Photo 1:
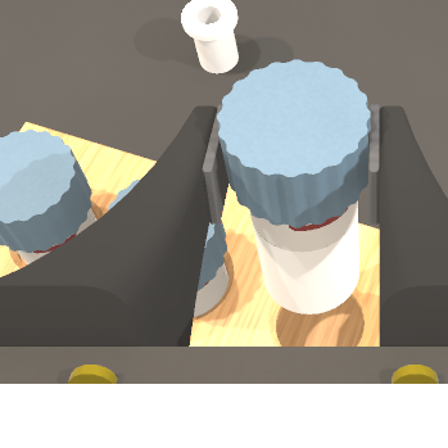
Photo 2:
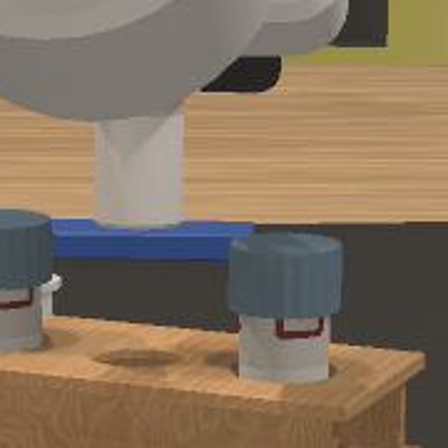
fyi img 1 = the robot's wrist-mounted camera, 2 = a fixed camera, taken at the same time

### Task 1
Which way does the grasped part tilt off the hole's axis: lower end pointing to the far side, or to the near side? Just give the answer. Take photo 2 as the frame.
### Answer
Near side

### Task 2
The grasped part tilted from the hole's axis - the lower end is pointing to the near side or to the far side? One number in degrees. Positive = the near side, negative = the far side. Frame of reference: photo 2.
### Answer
4

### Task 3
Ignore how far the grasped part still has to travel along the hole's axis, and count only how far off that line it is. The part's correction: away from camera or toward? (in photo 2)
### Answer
Away from the camera.

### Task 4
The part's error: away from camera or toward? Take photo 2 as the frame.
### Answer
Toward the camera.

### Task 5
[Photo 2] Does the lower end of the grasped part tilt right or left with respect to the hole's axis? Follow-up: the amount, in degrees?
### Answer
Left, 1°

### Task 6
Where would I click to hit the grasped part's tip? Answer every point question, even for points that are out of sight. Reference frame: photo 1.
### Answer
[311, 273]

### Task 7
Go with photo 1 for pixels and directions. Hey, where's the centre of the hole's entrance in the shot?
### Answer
[319, 320]

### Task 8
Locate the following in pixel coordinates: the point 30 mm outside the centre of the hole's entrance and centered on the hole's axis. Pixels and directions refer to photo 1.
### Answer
[311, 261]

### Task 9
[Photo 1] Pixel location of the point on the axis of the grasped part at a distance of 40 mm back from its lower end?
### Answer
[297, 149]

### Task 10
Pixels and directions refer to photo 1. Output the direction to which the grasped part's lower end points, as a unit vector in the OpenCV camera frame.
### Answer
[0.00, 0.62, 0.78]

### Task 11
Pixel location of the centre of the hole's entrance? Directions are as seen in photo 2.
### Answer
[137, 354]

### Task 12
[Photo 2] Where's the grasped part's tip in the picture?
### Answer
[137, 224]

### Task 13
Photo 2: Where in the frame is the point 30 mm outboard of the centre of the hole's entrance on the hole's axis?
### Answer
[138, 218]

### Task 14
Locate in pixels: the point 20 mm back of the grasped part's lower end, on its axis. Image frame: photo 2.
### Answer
[138, 131]

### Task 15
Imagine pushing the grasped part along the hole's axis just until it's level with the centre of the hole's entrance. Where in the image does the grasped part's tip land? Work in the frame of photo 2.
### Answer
[137, 356]

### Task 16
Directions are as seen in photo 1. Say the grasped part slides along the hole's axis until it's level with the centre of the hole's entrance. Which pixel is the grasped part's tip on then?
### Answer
[319, 329]

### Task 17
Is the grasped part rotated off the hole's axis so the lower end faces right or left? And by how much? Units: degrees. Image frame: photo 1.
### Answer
Left, 1°

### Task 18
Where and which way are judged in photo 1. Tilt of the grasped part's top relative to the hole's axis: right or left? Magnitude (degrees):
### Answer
Right, 1°
